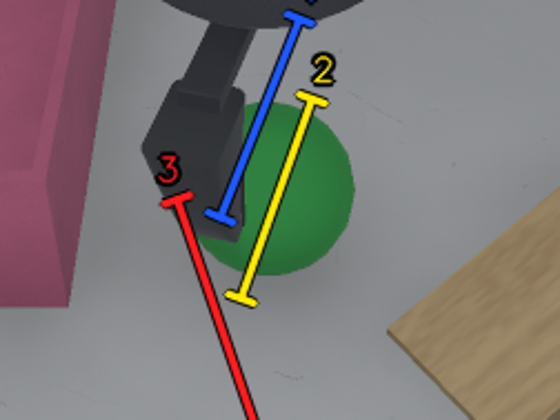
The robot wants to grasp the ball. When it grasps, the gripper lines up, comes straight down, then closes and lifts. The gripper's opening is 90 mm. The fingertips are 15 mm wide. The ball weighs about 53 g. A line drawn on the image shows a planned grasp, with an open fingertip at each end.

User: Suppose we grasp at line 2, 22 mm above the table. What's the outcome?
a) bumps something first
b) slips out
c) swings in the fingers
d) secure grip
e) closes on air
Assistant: d
